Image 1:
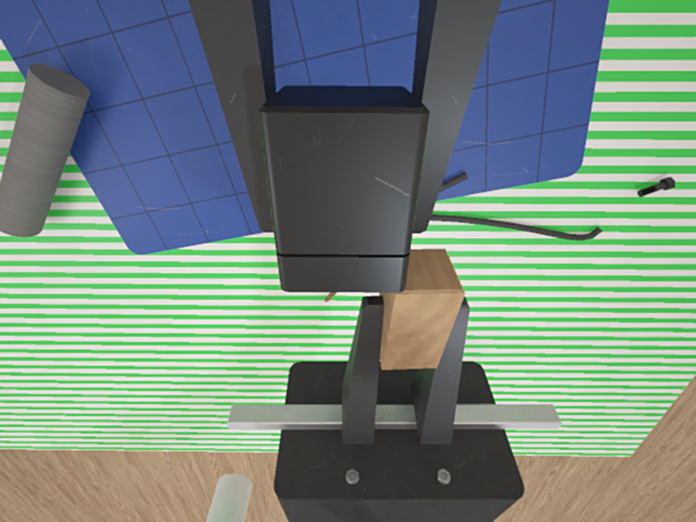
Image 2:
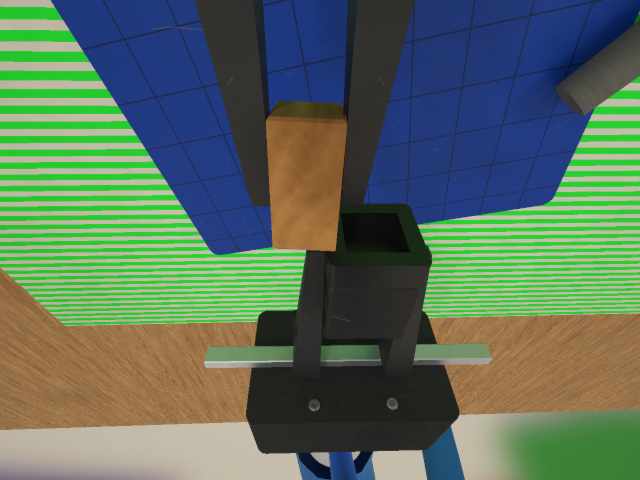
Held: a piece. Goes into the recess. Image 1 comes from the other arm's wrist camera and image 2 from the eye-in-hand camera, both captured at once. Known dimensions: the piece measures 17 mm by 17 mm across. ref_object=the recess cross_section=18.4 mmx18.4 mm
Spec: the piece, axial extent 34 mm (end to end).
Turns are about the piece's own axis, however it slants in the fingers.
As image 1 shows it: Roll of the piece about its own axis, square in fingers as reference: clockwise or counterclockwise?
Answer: counterclockwise
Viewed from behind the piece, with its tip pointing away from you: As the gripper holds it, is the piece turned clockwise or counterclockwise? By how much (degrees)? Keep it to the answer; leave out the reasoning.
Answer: clockwise, 3°
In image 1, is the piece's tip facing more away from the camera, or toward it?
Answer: toward
